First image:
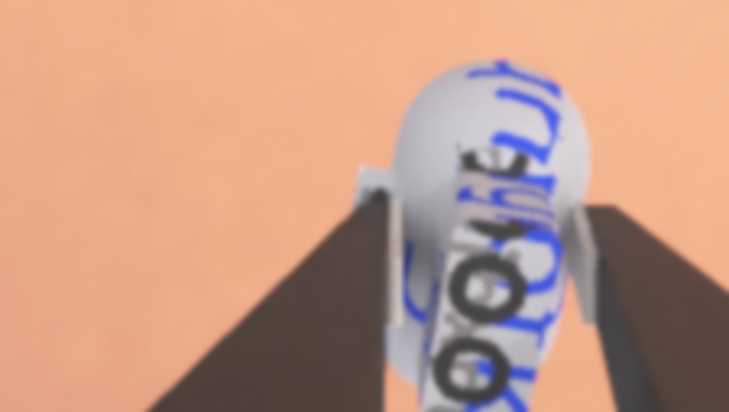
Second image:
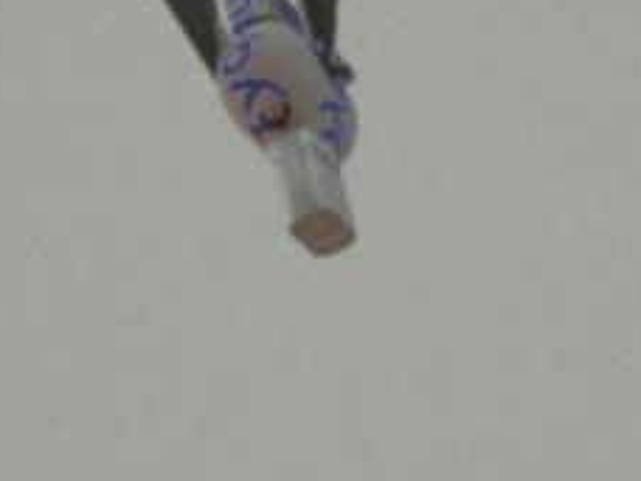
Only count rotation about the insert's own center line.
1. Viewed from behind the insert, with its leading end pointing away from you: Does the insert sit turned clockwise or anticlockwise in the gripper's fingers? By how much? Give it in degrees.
9.7 degrees clockwise
